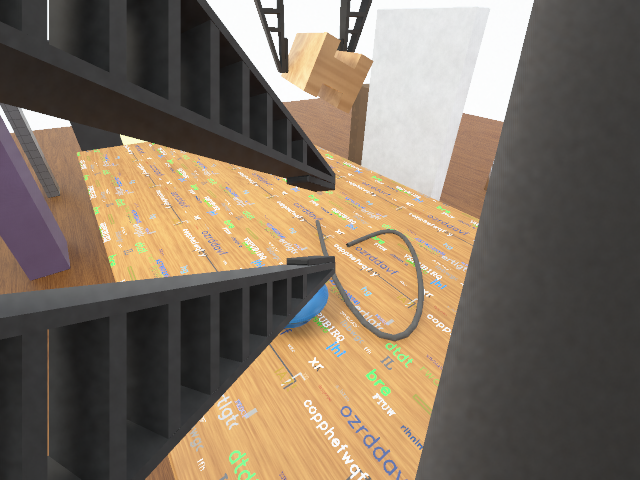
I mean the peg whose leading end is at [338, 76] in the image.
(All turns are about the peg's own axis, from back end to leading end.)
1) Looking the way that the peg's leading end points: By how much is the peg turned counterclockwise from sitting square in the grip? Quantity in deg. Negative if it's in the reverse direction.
25
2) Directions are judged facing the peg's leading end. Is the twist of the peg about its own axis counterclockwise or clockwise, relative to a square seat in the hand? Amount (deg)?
25 degrees clockwise
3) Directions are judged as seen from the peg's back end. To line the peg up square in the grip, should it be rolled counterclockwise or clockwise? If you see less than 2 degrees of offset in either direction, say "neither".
clockwise
